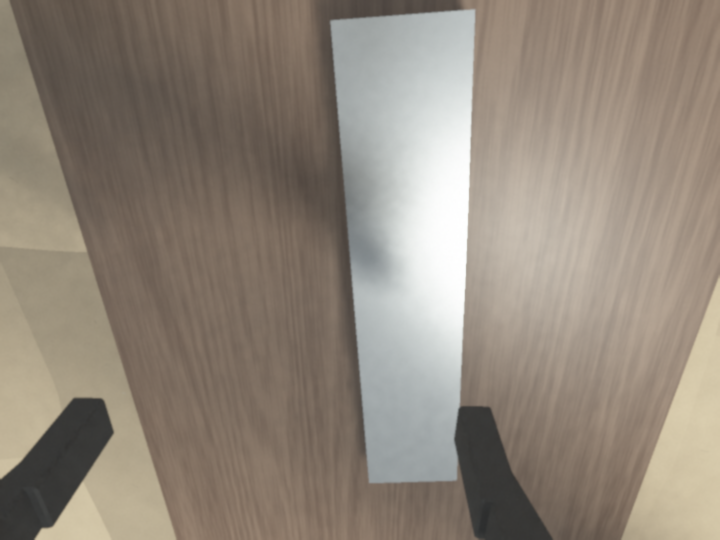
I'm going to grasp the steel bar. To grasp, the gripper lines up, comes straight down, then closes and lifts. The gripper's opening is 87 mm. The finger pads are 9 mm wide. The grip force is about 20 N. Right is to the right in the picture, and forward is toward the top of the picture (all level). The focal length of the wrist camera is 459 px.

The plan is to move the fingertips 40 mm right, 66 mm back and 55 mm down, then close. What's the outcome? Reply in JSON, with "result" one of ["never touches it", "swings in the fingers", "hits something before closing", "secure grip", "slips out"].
{"result": "swings in the fingers"}

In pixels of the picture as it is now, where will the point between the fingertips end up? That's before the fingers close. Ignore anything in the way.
(410, 441)
